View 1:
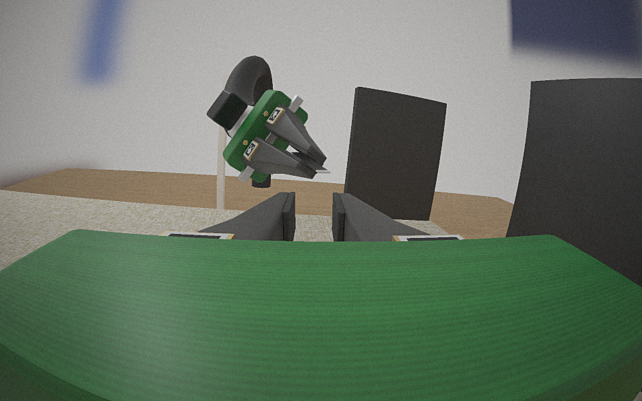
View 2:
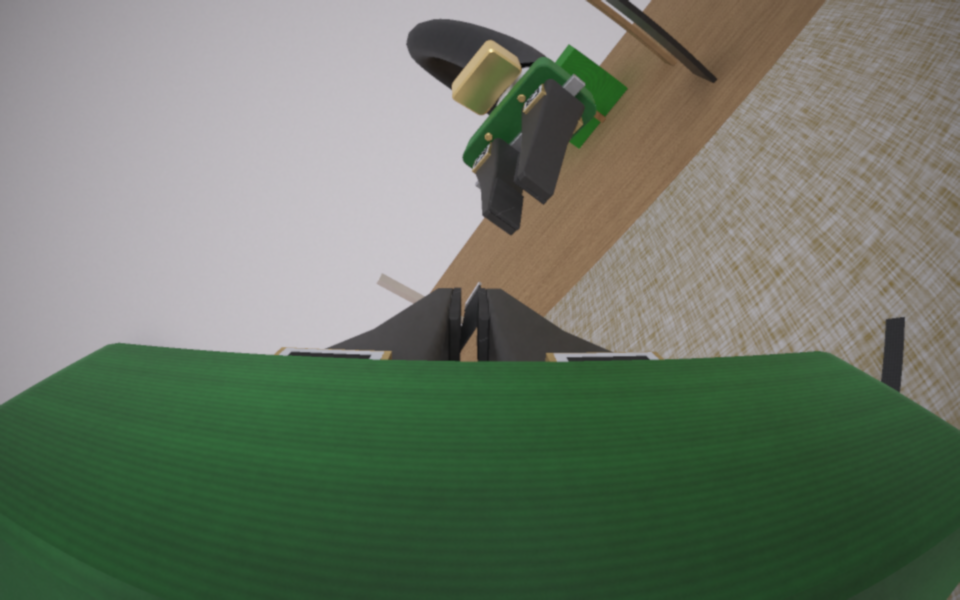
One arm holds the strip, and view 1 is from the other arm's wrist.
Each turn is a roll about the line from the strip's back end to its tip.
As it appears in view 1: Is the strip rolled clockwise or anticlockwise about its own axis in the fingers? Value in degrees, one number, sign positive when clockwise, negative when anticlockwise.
-31
